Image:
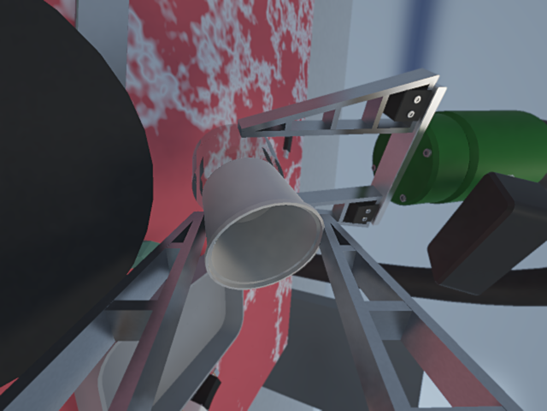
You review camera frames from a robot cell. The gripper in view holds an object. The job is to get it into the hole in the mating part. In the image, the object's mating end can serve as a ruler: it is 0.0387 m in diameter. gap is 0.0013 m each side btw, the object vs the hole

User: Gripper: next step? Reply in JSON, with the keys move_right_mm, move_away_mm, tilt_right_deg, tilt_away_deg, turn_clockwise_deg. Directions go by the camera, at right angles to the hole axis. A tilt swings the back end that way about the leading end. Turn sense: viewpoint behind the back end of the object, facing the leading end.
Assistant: {"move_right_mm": -1.1, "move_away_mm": 6.4, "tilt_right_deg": -8, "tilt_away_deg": -1, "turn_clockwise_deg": 0}
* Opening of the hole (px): (239, 186)
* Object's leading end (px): (243, 193)
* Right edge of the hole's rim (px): (277, 179)
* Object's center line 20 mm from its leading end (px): (255, 221)
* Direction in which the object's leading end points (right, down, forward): [-0.34, -0.63, 0.70]
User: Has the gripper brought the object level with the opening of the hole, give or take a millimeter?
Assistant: No
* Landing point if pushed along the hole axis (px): (239, 176)
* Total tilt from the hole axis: 8°
